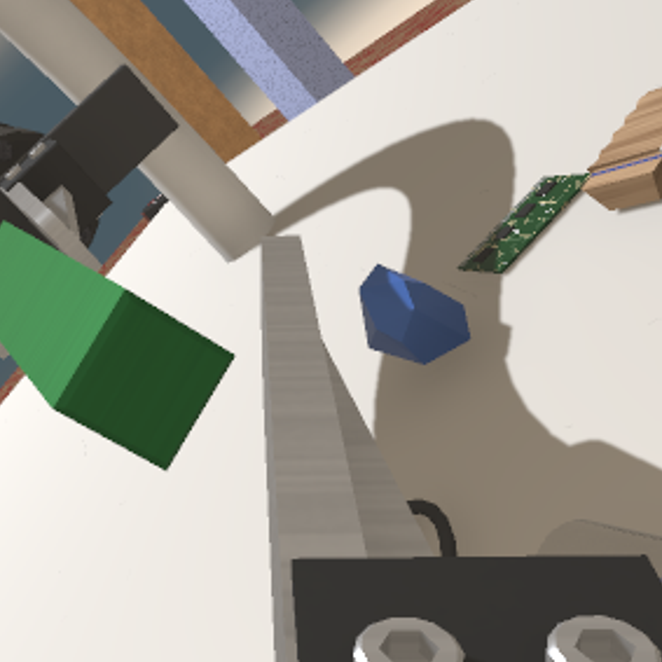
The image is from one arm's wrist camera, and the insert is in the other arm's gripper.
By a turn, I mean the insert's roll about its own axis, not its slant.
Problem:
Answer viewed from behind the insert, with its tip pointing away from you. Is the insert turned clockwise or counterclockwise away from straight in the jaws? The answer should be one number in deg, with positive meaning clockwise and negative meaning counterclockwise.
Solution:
15

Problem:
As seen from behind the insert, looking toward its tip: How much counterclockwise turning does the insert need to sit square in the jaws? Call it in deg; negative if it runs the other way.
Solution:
15

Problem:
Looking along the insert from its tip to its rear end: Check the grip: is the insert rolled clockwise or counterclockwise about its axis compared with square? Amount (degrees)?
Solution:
counterclockwise, 15°

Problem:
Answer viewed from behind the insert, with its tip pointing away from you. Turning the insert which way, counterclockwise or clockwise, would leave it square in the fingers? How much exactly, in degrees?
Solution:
counterclockwise, 15°
